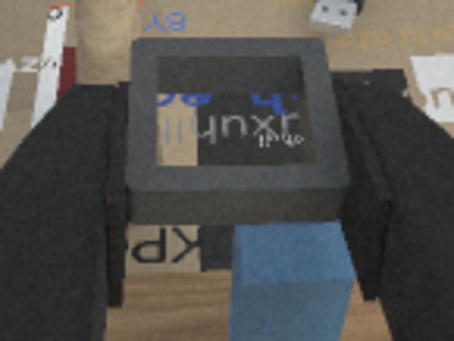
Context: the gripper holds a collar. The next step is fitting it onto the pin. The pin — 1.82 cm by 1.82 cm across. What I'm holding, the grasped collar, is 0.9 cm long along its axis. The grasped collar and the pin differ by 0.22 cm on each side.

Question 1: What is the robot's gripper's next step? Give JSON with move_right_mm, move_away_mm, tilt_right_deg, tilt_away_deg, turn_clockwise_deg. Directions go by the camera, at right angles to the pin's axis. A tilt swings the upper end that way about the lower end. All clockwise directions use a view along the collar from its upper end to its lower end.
{"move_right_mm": 11.4, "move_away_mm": -3.3, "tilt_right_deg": -2, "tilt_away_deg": 0, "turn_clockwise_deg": -1}
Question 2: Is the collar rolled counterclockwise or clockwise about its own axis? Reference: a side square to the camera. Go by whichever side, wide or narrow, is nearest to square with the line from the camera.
counterclockwise
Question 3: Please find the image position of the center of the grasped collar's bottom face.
[230, 145]
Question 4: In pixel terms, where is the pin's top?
[293, 236]
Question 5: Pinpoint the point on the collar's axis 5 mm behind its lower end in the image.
[232, 123]
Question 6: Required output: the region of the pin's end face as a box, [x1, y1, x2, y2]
[235, 191, 355, 284]
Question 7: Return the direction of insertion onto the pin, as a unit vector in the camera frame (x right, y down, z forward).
[0.03, 0.80, 0.60]
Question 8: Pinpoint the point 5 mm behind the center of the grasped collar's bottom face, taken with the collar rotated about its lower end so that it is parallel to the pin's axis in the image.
[231, 123]
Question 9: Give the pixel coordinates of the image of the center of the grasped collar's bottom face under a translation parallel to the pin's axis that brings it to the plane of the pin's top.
[227, 215]
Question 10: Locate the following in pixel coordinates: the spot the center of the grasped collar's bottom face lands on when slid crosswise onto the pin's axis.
[303, 166]
